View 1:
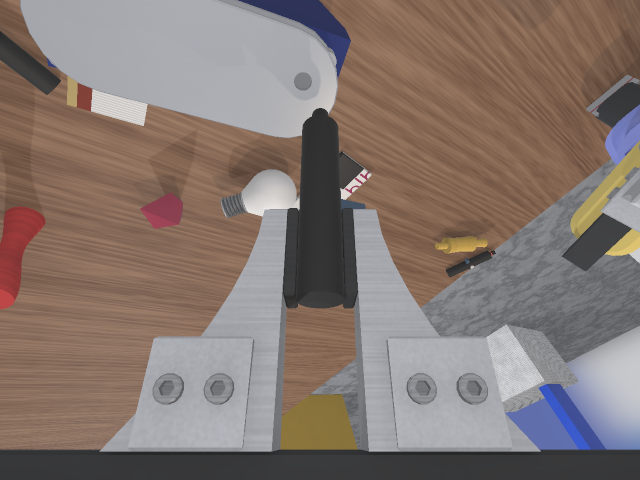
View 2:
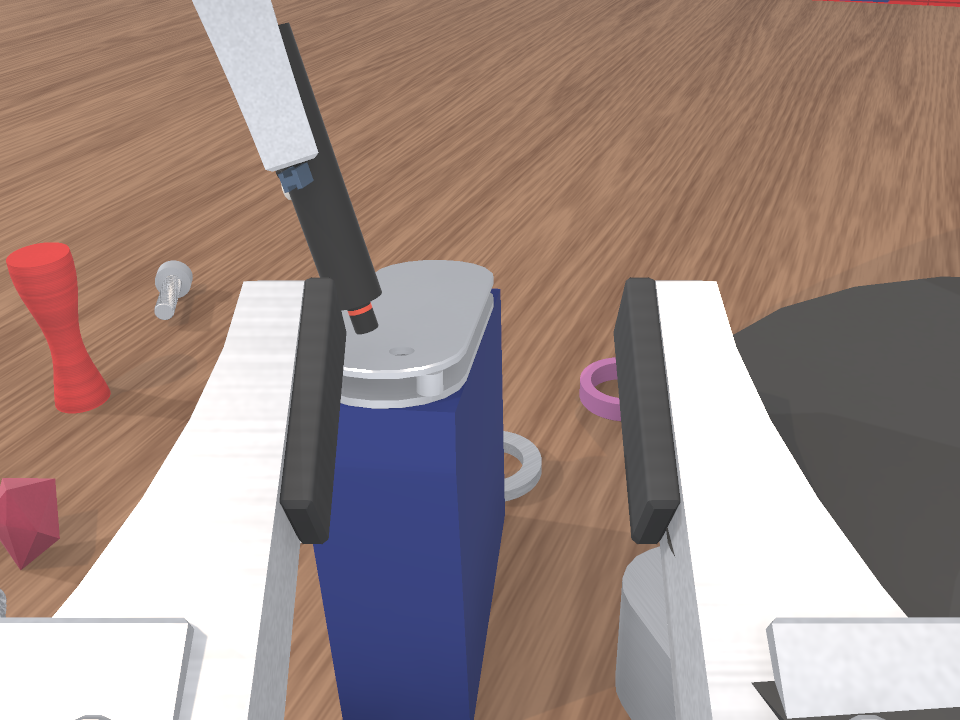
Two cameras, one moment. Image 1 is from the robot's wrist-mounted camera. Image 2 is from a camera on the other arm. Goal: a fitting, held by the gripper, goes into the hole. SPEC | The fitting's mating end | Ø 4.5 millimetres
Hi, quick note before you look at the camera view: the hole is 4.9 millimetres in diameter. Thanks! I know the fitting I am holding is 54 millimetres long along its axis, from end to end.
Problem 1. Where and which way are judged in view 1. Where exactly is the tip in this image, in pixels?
x=320, y=114
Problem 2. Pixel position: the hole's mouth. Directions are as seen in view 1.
x=303, y=81
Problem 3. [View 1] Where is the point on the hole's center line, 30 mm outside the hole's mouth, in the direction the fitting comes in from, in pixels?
x=308, y=134
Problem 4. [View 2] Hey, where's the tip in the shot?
x=367, y=329
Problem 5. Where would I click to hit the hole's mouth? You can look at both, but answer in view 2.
x=401, y=351
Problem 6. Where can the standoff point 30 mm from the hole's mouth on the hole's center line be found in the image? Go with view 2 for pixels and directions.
x=395, y=194
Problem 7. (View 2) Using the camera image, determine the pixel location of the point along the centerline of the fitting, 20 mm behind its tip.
x=330, y=226
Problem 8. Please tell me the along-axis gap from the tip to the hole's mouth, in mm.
6.3
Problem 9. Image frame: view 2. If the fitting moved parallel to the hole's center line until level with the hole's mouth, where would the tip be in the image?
x=369, y=361
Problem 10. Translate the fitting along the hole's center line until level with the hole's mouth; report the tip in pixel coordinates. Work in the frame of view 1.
x=318, y=104
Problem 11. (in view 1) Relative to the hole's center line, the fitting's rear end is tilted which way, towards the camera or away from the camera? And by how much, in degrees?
15.0° away
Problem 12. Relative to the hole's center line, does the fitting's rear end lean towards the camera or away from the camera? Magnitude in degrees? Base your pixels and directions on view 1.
15.0° away
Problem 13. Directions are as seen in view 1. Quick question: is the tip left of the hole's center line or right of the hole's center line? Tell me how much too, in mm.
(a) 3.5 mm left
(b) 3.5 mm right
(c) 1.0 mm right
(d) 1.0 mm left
b
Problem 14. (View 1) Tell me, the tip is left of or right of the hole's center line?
right
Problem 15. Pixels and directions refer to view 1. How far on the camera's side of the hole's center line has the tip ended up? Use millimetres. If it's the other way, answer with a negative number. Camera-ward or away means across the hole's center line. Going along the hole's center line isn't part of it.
-7.0
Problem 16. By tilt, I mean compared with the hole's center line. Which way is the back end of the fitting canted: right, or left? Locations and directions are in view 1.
It's canted left.
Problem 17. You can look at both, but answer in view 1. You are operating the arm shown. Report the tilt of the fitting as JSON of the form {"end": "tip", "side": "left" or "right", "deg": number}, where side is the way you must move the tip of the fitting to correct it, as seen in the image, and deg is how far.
{"end": "tip", "side": "left", "deg": 6.0}
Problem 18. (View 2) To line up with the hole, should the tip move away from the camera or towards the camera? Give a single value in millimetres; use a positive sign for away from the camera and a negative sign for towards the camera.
4.8
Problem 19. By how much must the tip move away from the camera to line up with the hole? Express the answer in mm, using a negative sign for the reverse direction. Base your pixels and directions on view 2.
4.8
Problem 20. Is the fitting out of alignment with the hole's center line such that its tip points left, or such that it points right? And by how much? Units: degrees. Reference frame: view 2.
15.8° right
